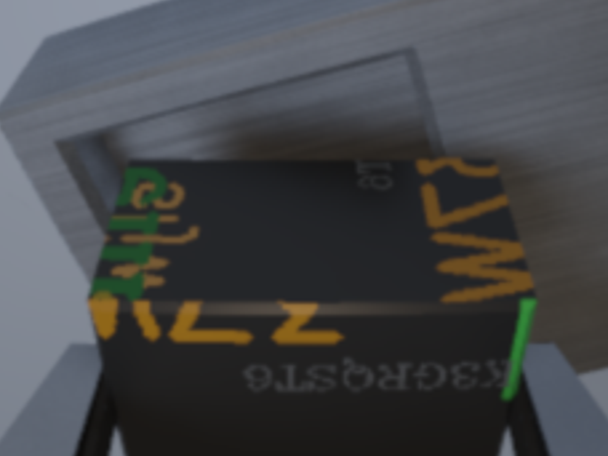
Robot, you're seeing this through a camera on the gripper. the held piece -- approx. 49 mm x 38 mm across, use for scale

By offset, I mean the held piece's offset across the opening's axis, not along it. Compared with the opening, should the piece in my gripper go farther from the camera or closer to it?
It should go closer to the camera.
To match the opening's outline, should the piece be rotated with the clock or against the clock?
against
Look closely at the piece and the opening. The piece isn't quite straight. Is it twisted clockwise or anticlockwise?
clockwise
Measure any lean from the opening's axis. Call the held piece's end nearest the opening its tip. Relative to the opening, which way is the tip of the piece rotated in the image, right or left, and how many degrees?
Left, 2 degrees
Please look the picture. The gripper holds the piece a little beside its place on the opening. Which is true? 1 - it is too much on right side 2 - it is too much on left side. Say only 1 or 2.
1
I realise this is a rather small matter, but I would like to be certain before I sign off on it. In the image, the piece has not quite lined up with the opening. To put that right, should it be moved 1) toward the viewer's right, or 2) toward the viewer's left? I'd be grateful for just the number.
2
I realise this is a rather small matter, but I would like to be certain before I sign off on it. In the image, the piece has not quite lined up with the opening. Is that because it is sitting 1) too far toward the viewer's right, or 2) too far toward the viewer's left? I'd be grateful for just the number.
1
